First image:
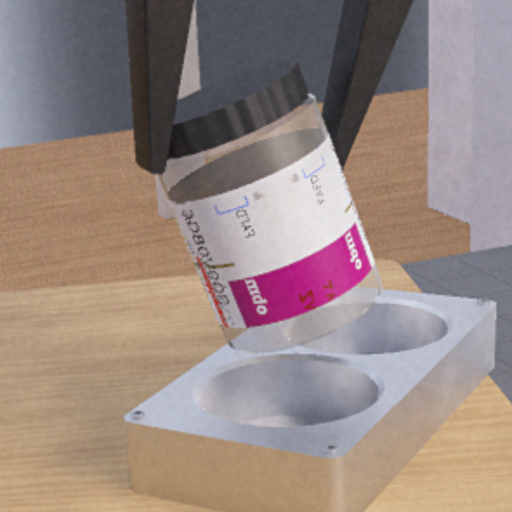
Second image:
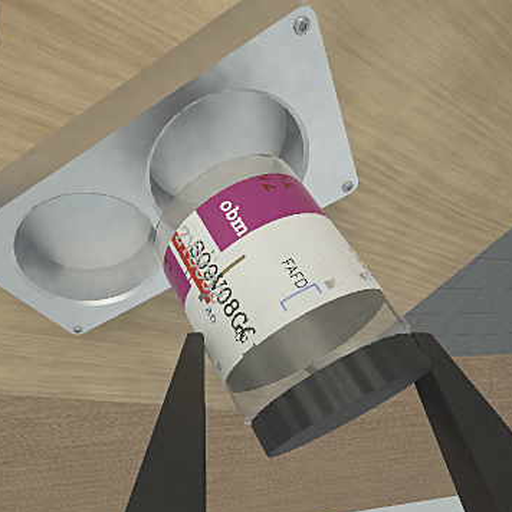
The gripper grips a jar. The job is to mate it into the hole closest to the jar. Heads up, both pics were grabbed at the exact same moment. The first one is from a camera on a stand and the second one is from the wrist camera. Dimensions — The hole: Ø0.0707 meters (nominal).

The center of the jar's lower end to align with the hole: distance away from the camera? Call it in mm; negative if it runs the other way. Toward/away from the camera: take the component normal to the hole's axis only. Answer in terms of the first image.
-5

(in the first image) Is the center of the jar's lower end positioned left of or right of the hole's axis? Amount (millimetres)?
Right, 7 mm

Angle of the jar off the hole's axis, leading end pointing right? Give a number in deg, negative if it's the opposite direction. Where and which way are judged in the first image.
18
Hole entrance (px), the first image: (287,387)
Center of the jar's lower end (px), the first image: (304,315)
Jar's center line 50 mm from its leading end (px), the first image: (259,198)
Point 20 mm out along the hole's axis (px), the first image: (285,340)
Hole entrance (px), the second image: (228,175)
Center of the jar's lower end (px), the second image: (222,218)
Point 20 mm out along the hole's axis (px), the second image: (239,203)
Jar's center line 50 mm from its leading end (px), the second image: (284,315)
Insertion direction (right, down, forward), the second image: [-0.19, -0.81, 0.56]
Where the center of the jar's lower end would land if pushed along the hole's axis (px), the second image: (208,177)
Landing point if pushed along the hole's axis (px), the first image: (306,382)

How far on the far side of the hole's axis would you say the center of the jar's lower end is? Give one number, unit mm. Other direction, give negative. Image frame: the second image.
-3

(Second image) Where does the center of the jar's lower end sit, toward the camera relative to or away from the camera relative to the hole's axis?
Toward
